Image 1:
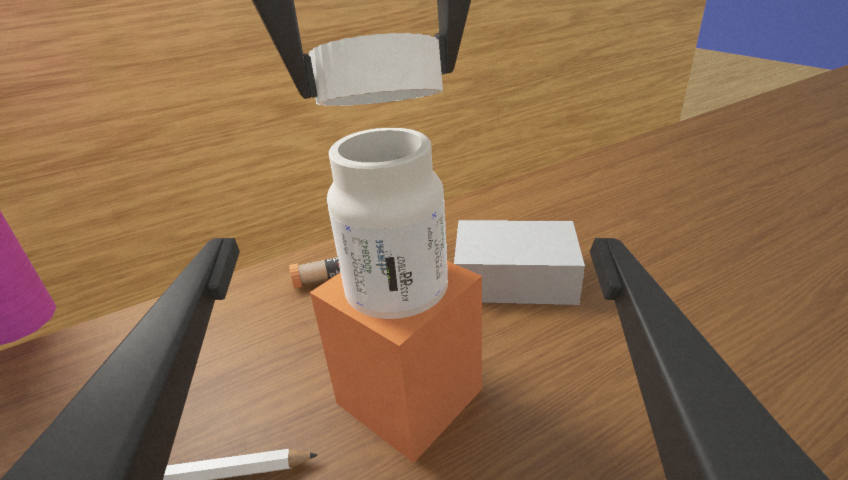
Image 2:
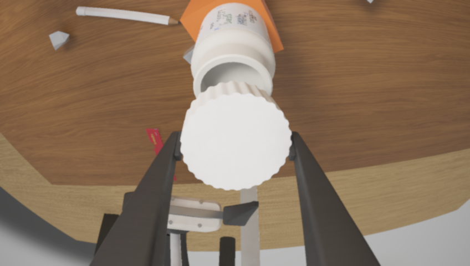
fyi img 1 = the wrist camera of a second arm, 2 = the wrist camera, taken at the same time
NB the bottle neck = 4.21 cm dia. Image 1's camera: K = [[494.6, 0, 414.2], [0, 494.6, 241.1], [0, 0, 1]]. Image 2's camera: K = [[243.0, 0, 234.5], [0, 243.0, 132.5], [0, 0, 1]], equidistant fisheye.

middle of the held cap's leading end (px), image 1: (379, 97)
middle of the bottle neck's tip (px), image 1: (379, 145)
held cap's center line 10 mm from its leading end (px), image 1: (376, 70)
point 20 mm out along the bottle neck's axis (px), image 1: (373, 96)
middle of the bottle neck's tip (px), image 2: (232, 89)
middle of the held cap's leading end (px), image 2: (233, 128)
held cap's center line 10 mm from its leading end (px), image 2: (235, 138)
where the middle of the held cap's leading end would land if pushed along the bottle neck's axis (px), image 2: (233, 100)
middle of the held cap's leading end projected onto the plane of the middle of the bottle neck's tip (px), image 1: (385, 151)

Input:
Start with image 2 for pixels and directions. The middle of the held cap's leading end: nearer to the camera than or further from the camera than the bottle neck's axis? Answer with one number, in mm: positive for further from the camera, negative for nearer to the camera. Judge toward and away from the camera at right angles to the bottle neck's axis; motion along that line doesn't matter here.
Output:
7.1

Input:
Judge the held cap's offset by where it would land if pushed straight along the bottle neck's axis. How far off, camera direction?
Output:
7.1 mm too far from the camera.

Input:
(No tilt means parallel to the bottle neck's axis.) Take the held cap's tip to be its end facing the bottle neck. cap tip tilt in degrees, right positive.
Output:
-5.3

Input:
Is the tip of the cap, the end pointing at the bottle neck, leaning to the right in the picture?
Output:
No

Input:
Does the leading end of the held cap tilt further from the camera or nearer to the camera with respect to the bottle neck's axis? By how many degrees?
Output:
further, 20.6°
